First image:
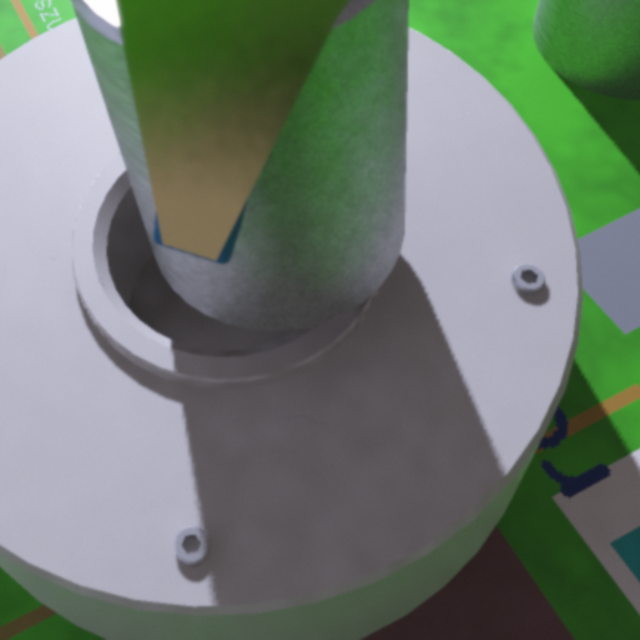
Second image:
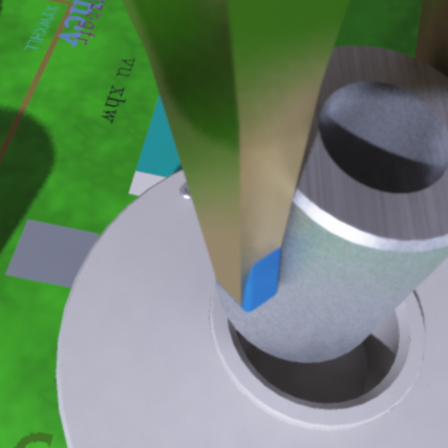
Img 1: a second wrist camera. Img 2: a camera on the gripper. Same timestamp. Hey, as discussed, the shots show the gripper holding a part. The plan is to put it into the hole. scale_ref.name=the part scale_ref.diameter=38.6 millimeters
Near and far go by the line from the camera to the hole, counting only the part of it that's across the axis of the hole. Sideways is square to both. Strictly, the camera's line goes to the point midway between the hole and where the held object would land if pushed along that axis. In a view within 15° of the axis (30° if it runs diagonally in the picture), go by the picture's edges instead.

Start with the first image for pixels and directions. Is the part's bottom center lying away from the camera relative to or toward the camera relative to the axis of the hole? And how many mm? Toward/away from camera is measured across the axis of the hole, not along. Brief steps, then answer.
The first image: bottom at (274, 218), hole at (223, 231)
The second image: bottom at (300, 279), hole at (320, 316)
Let g be the gap along the axis, d the offset away from the first image's camera, and s the offset to the right in the first image
s ≈ 8.1 mm
In the first image it looks 1.0 mm out along the axis: 0.54 g + 0.84 d - 0.04 s = 1.0
In the second image it looks 4.9 mm out along the axis: 0.49 g - 0.87 d + 0.02 s = 4.9
Solving: g = 5.8 mm, d = -2.2 mm
=> toward, 2.2 mm
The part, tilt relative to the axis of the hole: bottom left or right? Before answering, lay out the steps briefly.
Bottom at (274, 218)
10 mm back along its center line: (267, 177)
If it were straight, that would be at (271, 180)
The difference has a component of 3.7 px left
At about 6.93 px/mm, that's 3.7 / 6.93 = 0.5 mm
Its rear end leans asin(0.5 / 10) = 3° that way, so its bottom points right
=> right
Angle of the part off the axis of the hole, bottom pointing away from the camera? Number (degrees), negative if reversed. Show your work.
Bottom at (274, 218)
10 mm back along its center line: (267, 177)
If it were straight, that would be at (271, 180)
The difference has a component of 3.0 px away from the camera
At about 5.59 px/mm, that's 3.0 / 5.59 = 0.5 mm
Its rear end leans asin(0.5 / 10) = 3° that way, so its bottom points toward the camera
=> -3
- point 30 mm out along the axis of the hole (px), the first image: (207, 111)
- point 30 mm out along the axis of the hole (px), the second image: (359, 248)
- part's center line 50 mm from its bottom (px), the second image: (377, 149)
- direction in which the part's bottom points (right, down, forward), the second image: [-0.18, 0.47, 0.86]
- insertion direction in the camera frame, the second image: [-0.16, 0.53, 0.83]
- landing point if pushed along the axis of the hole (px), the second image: (294, 290)
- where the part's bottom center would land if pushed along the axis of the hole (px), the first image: (275, 238)
